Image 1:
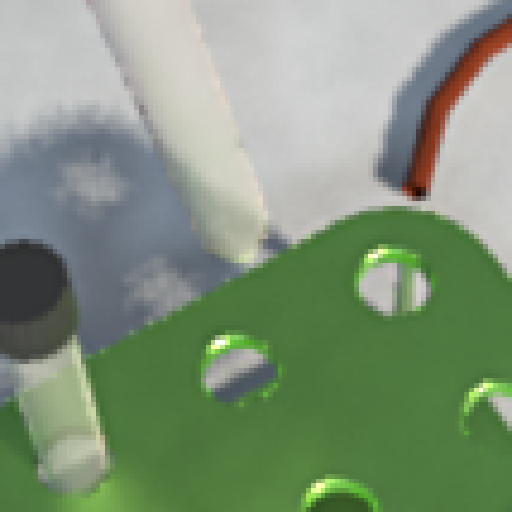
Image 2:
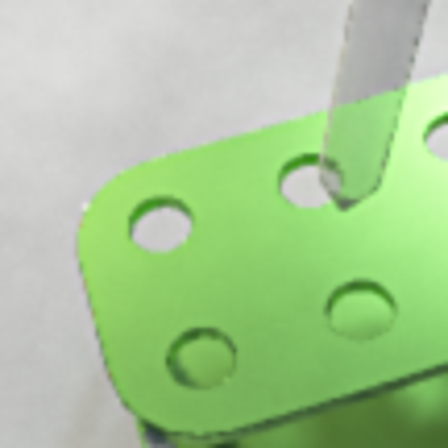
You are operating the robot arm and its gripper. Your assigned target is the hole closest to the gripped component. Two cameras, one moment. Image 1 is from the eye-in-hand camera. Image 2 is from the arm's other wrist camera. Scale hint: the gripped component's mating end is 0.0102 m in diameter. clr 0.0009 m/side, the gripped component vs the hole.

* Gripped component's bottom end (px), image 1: (245, 255)
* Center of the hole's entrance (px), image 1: (239, 370)
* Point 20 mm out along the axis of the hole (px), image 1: (234, 307)
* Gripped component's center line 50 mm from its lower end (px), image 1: (160, 53)
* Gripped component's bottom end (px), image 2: (343, 205)
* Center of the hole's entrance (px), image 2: (361, 310)
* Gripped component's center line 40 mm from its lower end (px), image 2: (380, 39)
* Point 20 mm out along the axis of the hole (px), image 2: (358, 254)
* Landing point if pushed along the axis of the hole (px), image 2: (349, 307)
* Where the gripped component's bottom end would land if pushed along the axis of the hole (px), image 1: (252, 370)
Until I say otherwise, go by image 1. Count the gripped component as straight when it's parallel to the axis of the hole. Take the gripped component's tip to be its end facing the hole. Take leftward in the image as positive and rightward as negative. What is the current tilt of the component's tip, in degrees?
-9°
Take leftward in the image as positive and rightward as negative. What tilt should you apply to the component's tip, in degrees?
9°
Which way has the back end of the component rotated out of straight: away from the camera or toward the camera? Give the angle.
Toward the camera, 3°
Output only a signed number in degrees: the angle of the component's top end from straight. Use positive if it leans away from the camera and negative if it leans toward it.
-3
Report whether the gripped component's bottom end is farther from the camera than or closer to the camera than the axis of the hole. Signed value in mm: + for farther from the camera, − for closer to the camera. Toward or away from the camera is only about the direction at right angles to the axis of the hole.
0
